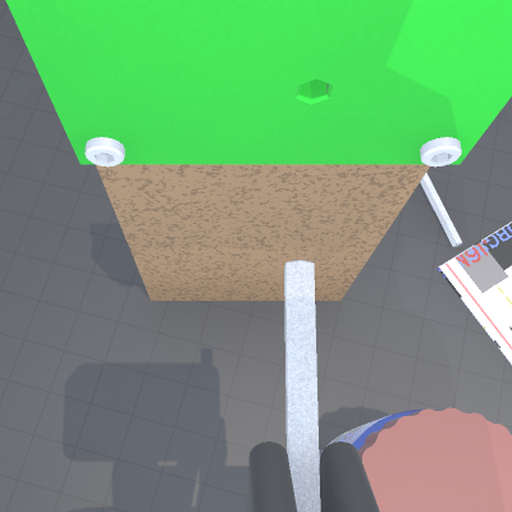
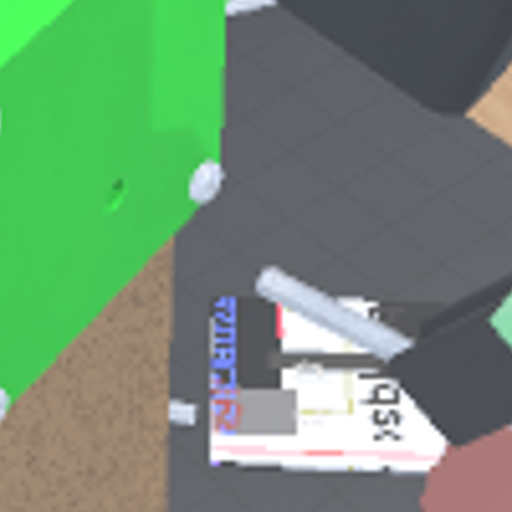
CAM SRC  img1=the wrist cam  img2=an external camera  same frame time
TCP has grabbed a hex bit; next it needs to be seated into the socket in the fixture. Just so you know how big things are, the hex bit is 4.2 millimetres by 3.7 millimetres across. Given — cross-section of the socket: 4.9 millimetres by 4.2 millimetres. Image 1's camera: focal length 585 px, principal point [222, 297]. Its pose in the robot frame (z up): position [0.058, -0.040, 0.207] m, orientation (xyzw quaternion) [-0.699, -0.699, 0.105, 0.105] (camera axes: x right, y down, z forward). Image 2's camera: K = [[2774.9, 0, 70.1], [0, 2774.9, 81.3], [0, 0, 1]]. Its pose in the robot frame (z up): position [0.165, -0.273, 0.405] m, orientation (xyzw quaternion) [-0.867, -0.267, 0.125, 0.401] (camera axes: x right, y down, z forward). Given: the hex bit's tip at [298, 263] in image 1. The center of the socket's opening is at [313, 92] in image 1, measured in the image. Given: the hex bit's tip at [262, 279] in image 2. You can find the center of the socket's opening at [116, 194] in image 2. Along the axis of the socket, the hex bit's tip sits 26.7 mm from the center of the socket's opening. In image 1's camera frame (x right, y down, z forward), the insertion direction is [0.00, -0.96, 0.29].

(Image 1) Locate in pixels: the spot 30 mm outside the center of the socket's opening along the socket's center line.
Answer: [324, 288]
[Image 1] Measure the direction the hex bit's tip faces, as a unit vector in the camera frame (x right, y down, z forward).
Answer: [0.01, -0.97, 0.23]
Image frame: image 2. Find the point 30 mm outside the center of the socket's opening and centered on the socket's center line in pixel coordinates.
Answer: [295, 276]
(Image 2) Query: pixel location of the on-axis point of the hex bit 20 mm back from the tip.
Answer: [387, 344]
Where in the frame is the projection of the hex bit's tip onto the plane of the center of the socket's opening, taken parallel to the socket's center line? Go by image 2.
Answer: [103, 205]
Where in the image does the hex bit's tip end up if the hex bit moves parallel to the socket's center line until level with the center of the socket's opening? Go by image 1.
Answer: [291, 90]
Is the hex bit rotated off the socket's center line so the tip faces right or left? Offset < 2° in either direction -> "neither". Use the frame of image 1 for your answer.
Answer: neither
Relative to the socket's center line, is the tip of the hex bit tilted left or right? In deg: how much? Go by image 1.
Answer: right, 1°
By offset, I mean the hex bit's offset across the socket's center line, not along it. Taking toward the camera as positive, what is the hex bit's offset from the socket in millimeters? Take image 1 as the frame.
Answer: 0.8 mm
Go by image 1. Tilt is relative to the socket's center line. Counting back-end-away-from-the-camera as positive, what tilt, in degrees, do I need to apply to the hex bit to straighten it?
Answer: -3 degrees
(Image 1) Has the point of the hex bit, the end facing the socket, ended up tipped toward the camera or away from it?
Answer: Toward the camera
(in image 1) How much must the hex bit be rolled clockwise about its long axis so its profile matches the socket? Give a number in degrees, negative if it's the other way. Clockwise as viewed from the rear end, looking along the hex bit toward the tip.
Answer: 0
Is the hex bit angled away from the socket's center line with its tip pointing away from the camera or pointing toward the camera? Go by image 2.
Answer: toward
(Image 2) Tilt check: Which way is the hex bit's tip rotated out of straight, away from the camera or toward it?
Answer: The tip is rotated 2° toward the camera.
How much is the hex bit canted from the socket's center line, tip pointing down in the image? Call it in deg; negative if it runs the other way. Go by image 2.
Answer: -3
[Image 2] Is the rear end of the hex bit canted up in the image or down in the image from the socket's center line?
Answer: down
